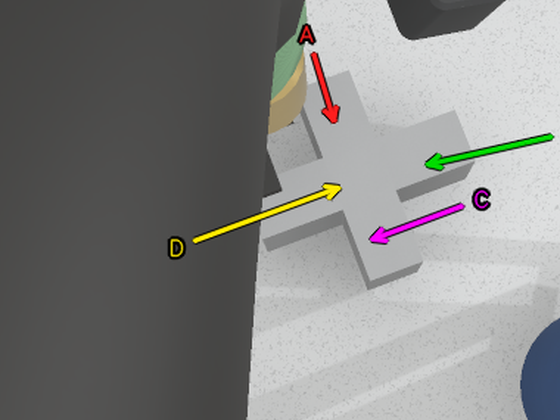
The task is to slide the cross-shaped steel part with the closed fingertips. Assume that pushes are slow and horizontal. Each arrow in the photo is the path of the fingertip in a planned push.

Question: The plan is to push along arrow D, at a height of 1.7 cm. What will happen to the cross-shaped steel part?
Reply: It slides along with almost no turn.
